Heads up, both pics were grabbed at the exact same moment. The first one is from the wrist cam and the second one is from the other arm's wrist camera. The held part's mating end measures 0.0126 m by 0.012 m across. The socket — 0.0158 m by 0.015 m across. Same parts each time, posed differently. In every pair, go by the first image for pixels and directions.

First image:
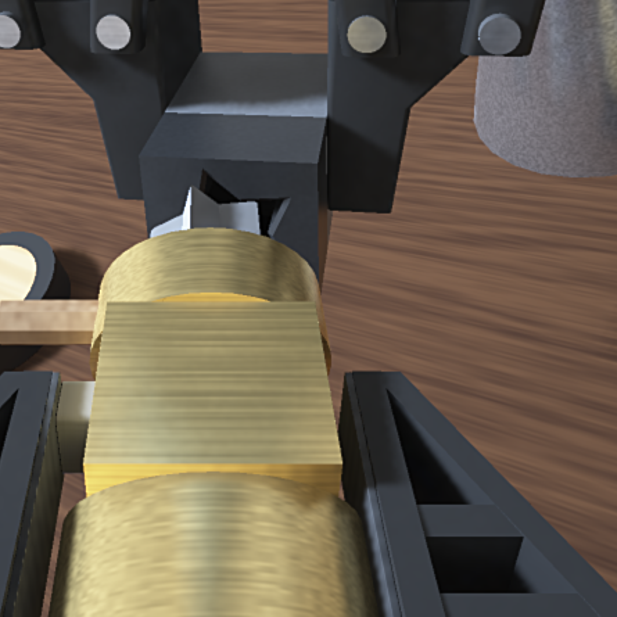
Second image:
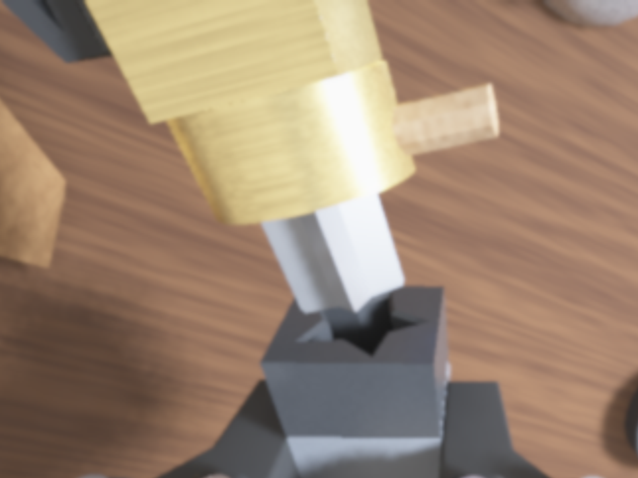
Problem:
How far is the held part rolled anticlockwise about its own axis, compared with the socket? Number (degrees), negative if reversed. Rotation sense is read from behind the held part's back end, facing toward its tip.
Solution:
-4
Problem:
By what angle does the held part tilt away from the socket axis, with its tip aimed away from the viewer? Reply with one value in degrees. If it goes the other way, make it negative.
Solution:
0
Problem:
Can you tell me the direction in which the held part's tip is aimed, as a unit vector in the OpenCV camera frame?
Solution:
[0.00, -0.49, 0.87]

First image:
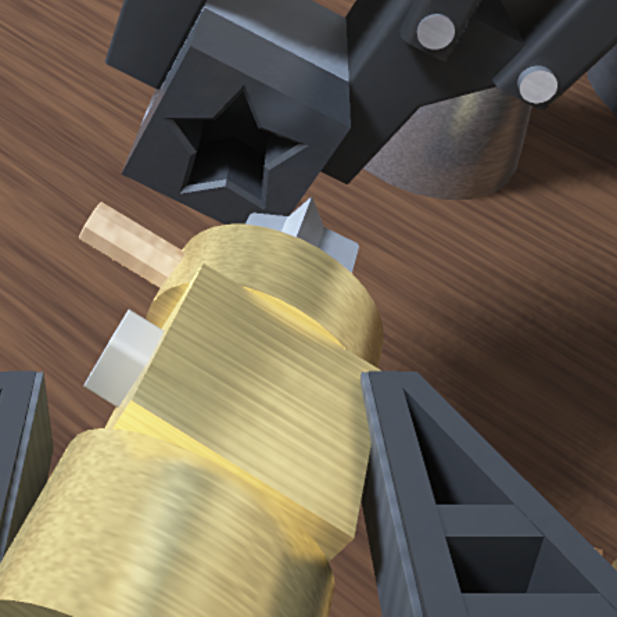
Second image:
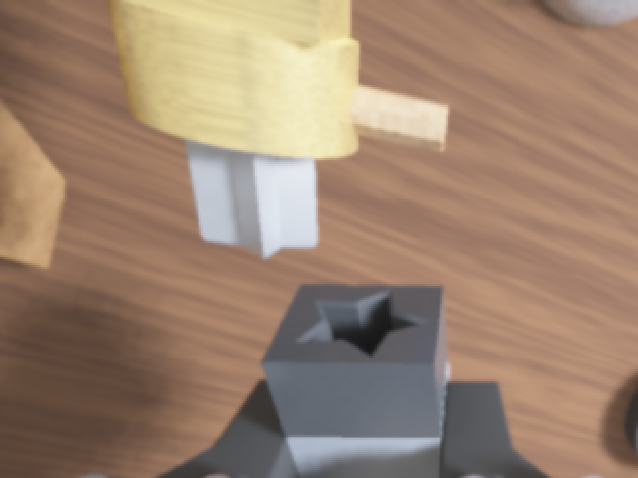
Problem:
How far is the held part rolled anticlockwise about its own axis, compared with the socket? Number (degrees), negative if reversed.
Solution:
+1
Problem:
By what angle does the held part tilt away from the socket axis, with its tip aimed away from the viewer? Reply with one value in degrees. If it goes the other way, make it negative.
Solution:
+1
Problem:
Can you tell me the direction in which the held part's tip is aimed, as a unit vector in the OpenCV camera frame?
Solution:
[0.31, -0.44, 0.84]

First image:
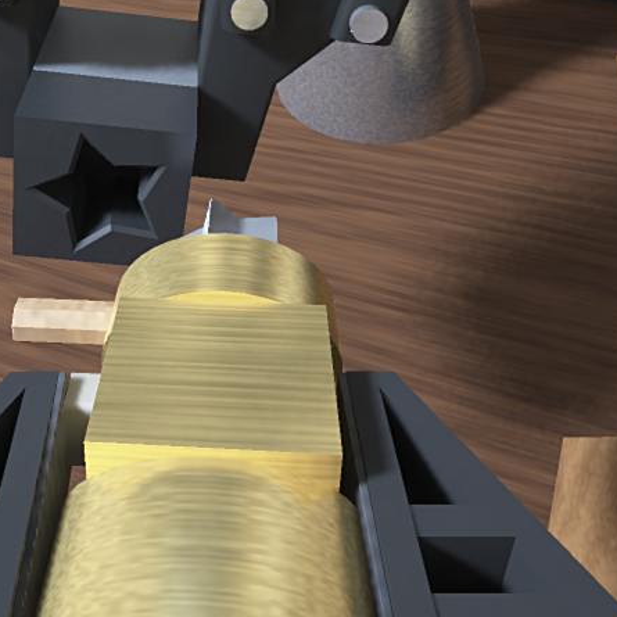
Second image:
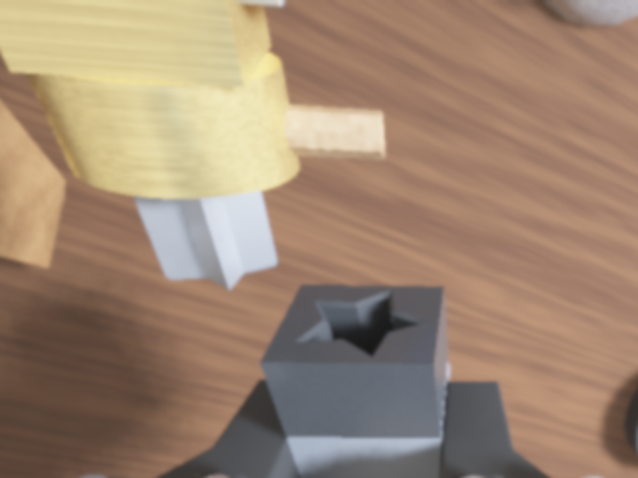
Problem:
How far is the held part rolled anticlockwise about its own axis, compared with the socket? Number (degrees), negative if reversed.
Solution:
+7
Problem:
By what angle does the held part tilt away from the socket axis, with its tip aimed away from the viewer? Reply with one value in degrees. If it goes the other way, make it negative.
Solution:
+3
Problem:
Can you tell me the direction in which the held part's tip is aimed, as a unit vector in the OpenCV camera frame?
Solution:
[0.06, -0.43, 0.90]

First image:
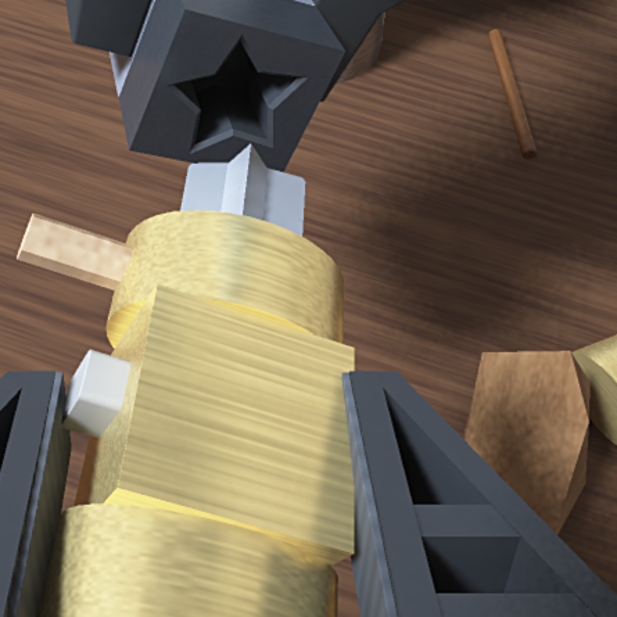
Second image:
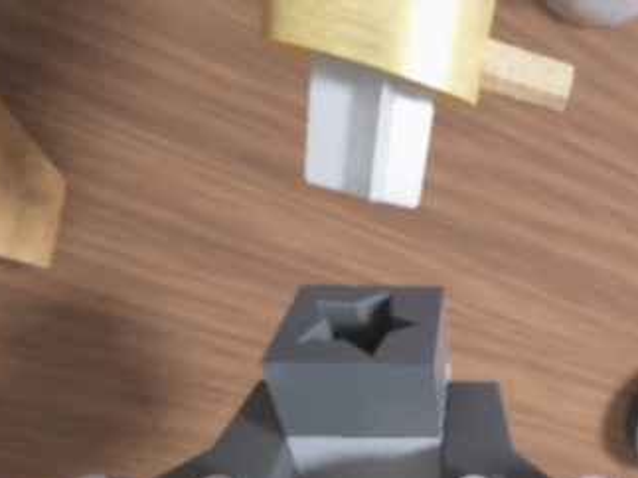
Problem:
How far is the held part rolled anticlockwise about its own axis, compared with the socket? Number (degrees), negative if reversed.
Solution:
0
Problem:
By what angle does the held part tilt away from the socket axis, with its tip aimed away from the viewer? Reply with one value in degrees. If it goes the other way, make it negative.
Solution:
-5
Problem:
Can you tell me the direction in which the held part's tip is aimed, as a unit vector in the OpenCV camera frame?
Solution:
[0.13, -0.71, 0.70]
